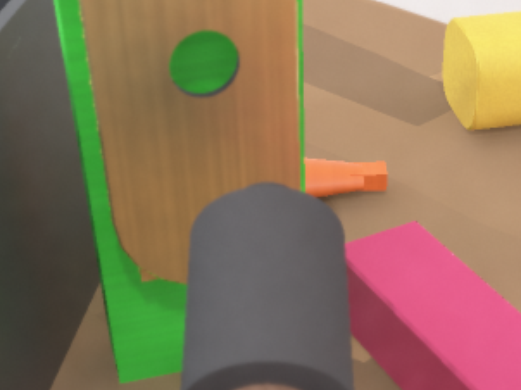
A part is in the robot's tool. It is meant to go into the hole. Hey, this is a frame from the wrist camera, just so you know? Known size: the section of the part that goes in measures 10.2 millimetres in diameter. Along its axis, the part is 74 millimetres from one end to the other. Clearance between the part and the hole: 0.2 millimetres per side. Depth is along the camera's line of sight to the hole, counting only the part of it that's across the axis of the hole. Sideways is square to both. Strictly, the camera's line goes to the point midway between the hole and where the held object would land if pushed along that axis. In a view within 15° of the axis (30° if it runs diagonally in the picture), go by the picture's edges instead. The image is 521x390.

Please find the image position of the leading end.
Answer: [267, 206]
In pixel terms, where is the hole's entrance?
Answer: [204, 64]
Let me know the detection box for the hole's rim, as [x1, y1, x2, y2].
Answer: [169, 30, 239, 97]
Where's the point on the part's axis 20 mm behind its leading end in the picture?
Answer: [267, 319]
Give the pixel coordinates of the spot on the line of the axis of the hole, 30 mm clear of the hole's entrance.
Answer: [256, 164]
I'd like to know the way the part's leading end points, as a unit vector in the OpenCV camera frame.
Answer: [0.00, -0.78, 0.63]
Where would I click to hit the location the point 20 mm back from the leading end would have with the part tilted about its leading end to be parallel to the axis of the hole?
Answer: [308, 289]
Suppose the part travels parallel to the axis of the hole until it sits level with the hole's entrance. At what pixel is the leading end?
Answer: [234, 140]
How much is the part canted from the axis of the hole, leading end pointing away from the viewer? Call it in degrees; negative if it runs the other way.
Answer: -7
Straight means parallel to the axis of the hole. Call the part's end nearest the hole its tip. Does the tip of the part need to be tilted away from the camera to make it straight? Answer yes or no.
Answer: yes
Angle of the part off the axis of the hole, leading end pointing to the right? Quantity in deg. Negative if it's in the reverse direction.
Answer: 19
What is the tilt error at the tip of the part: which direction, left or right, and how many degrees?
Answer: Right, 19°
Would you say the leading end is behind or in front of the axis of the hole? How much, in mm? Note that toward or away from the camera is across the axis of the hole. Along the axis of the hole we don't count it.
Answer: 13.7 mm behind
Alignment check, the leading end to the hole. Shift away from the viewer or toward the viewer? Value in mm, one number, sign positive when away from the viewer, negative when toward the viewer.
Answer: -13.7
